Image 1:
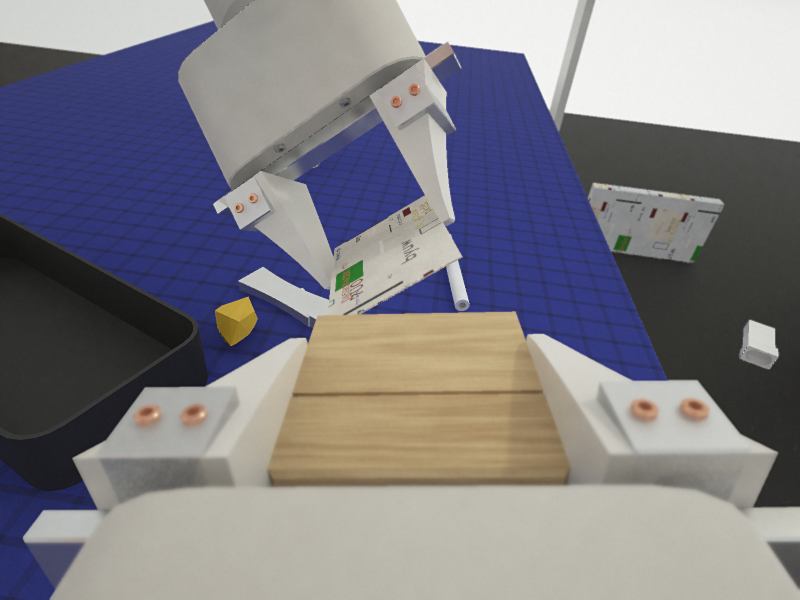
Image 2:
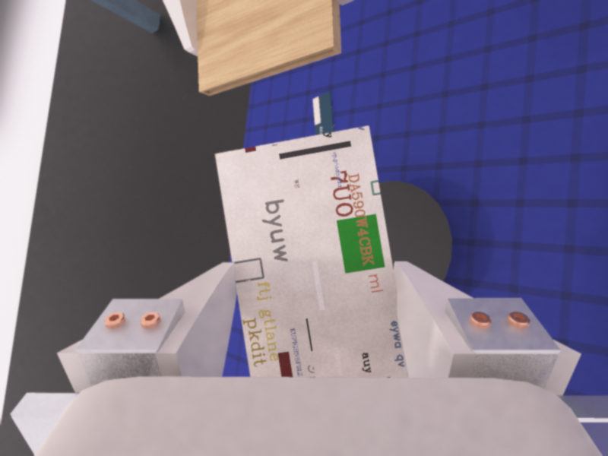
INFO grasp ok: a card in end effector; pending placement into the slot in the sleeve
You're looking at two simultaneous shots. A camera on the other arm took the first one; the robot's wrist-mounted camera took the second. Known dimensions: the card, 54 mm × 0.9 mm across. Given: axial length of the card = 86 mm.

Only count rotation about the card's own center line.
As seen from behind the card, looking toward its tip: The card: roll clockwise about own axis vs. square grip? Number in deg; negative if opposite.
-3
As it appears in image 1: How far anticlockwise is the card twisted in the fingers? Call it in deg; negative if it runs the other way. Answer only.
-3
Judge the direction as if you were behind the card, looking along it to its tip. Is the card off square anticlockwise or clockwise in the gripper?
Anticlockwise
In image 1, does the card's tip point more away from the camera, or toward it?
Toward
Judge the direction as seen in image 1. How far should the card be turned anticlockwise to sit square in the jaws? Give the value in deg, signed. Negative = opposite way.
3
